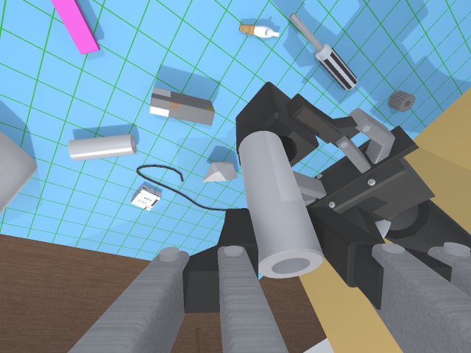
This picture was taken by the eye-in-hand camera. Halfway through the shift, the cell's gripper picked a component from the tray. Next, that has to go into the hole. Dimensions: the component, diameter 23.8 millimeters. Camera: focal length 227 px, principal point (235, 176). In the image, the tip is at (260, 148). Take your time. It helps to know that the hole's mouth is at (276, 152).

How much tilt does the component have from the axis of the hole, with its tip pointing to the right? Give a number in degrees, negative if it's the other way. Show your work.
Tip at (260, 148)
50 mm back along its center line: (281, 228)
If it were straight, that would be at (271, 229)
The difference has a component of 9.4 px to the right
At about 2.54 px/mm, that's 9.4 / 2.54 = 3.7 mm
Its rear end leans asin(3.7 / 50) = 4° that way, so its tip points to the left
Answer: -4
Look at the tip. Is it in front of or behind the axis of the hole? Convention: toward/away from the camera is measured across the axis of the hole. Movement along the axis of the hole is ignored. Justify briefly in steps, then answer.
Tip at (260, 148), hole at (276, 152)
Gap along the axis ≈ 6.5 mm
Pushed straight in, it lands at (259, 141)
Its miss has a component of 13.8 px toward the viewer
Scale that way ≈ 1.33 px/mm
Offset = 13.8 / 1.33 = 10.4 mm
Answer: in front
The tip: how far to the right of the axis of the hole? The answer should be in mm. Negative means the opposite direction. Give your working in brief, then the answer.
Tip at (260, 148), hole at (276, 152)
Gap along the axis ≈ 6.5 mm
Pushed straight in, it lands at (259, 141)
Its miss has a component of 14.6 px to the left
Scale that way ≈ 1.74 px/mm
Offset = 14.6 / 1.74 = 8.4 mm
Answer: -8.4
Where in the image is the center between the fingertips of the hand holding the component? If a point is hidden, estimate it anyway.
(278, 222)
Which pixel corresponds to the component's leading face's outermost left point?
(239, 154)
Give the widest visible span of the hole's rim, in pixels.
43 px
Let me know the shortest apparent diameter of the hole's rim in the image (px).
31 px
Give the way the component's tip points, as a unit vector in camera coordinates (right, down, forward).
[-0.09, -0.72, 0.69]
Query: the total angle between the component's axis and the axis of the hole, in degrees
4°
